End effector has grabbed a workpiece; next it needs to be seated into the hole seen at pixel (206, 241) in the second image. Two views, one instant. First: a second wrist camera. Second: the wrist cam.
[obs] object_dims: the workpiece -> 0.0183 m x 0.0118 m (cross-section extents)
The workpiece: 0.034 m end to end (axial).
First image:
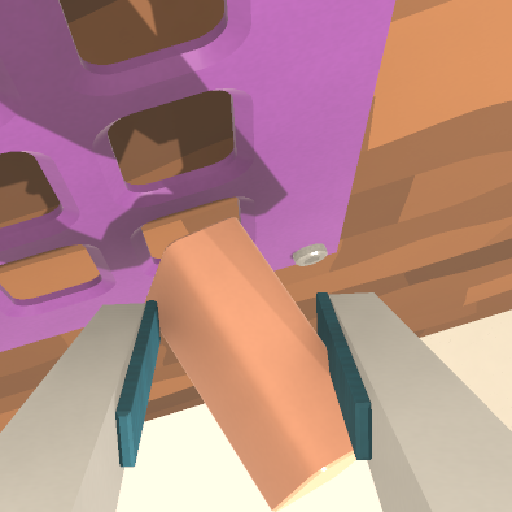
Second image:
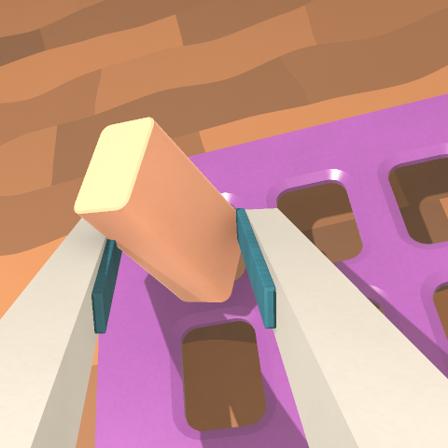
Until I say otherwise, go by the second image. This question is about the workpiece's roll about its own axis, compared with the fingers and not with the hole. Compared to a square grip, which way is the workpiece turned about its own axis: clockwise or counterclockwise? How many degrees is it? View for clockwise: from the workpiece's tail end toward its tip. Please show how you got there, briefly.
Across its tip, its midline runs from [203, 302] to [223, 220]
Square in the fingers, that would run from [217, 300] to [210, 223]
So it's rolled about 19° clockwise
Answer: Clockwise, 19°

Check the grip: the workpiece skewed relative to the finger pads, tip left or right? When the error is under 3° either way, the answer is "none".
Right

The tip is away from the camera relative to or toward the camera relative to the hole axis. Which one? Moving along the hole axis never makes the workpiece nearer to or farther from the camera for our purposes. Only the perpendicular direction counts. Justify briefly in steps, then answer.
The second image: tip at [213, 260], hole at [206, 241]
The first image: tip at [187, 261], hole at [196, 239]
Let g be the gap along the axis, d the offset away from the second image's camera, and s the offset to the right in the second image
s ≈ -0.1 mm
In the second image it looks -4.1 mm out along the axis: 0.62 g + 0.78 d = -4.1
In the first image it looks 2.6 mm out along the axis: 0.94 g + 0.34 d + 0.07 s = 2.6
Solving: g = 6.6 mm, d = -10.5 mm
Answer: Toward

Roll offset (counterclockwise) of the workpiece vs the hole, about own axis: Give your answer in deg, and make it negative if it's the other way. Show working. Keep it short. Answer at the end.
Across its tip, its midline runs from [203, 302] to [223, 220]
Matched to the hole, that would run from [218, 300] to [209, 223]
So it's rolled about 21° clockwise
Answer: -21

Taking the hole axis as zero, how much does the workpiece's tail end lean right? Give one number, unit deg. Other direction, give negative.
-15

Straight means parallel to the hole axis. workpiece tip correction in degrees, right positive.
-15
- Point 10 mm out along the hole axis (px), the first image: [214, 300]
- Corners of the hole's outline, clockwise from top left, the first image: [140, 228], [241, 198], [244, 249], [157, 275]
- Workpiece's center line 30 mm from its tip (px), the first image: [309, 446]
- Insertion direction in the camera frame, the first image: [-0.26, -0.91, 0.33]
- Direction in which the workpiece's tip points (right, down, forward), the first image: [-0.51, -0.79, 0.34]
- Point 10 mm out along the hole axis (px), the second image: [194, 213]
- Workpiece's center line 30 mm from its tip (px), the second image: [127, 177]
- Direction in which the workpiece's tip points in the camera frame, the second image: [0.58, 0.53, 0.62]
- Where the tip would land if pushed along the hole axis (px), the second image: [221, 278]
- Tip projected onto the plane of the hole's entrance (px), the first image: [175, 219]
